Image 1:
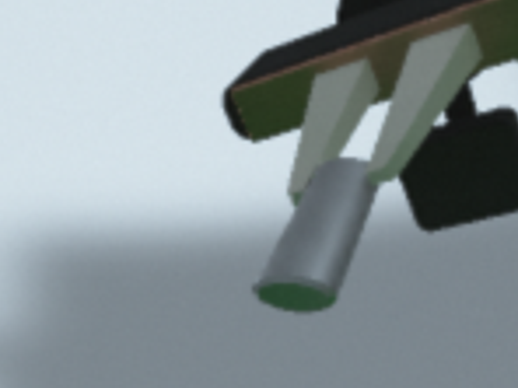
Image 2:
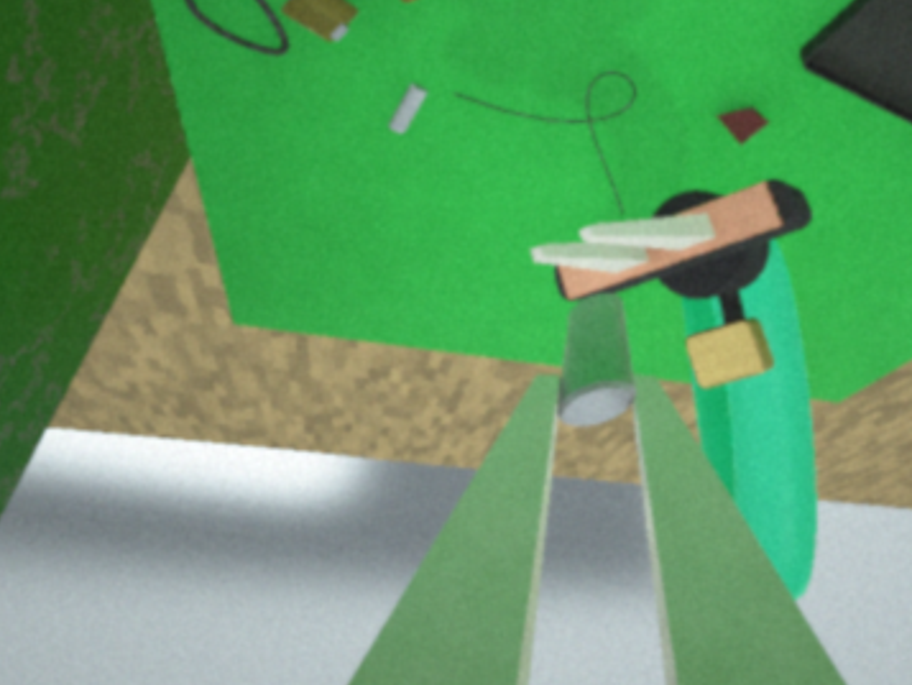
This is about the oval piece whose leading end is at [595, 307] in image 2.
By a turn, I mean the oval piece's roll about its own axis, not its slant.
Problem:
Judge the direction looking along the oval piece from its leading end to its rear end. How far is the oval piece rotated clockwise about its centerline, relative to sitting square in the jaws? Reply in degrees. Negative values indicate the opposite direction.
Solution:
19
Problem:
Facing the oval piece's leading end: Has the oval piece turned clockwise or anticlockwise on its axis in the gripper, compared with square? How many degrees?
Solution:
Clockwise, 19°
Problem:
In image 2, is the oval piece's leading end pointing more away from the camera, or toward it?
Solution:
Away
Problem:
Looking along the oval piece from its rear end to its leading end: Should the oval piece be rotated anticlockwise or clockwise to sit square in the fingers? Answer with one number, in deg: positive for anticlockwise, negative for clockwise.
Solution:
-19
